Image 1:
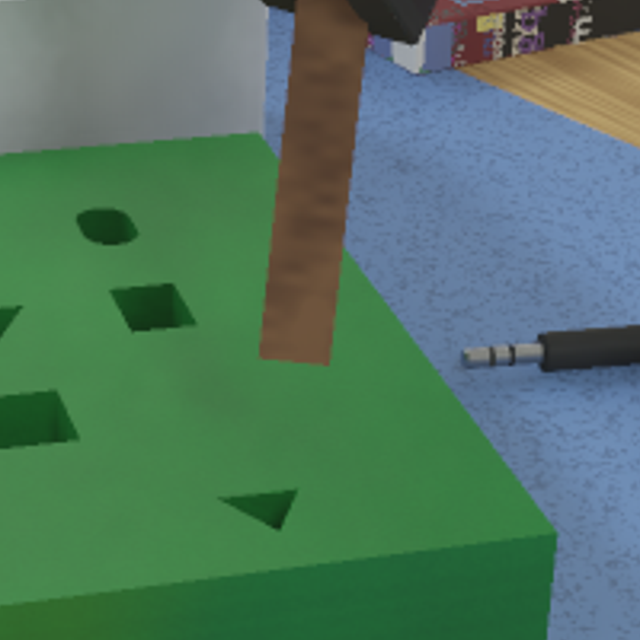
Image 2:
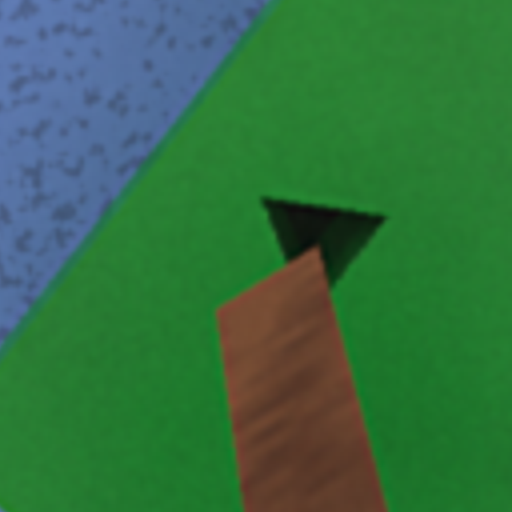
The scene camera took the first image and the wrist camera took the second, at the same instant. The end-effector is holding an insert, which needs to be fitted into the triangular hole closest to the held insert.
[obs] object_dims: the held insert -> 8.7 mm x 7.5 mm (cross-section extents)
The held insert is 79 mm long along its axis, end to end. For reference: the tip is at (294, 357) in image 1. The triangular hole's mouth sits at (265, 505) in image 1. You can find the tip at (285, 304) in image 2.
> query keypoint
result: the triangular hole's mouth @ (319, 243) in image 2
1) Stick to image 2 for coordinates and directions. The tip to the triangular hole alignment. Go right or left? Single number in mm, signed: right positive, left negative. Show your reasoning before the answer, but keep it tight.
Tip at (285, 304), triangular hole at (319, 243)
Gap along the axis ≈ 22.0 mm
Pushed straight in, it lands at (284, 253)
Its miss has a component of 34.3 px left
Scale that way ≈ 12.11 px/mm
Offset = 34.3 / 12.11 = 2.8 mm
So: 2.8
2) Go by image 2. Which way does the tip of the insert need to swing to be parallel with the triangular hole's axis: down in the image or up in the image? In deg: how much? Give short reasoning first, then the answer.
Tip at (285, 304)
20 mm back along its center line: (315, 443)
If it were straight, that would be at (286, 367)
The difference has a component of 79.1 px down in the image
At about 16.04 px/mm, that's 79.1 / 16.04 = 4.9 mm
Its back end leans asin(4.9 / 20) = 14° that way, so its tip points up in the image
So: down, 14°
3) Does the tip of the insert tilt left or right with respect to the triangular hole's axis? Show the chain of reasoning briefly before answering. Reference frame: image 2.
Tip at (285, 304)
20 mm back along its center line: (315, 443)
If it were straight, that would be at (286, 367)
The difference has a component of 29.0 px right
At about 16.02 px/mm, that's 29.0 / 16.02 = 1.8 mm
Its back end leans asin(1.8 / 20) = 5° that way, so its tip points left
So: left
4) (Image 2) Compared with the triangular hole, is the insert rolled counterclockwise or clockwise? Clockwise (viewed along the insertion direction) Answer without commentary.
counterclockwise
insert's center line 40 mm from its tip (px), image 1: (330, 32)
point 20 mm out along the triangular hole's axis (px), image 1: (270, 367)
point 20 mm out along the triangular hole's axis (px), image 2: (324, 289)
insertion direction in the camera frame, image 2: [0.06, 0.01, 1.00]
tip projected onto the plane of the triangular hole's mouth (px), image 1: (286, 510)
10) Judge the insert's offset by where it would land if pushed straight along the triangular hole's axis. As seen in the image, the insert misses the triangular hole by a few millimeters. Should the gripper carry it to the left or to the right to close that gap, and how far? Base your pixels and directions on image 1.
To the left, 2.8 mm
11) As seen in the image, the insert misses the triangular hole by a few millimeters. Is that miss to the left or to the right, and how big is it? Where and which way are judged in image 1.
To the right, 2.8 mm
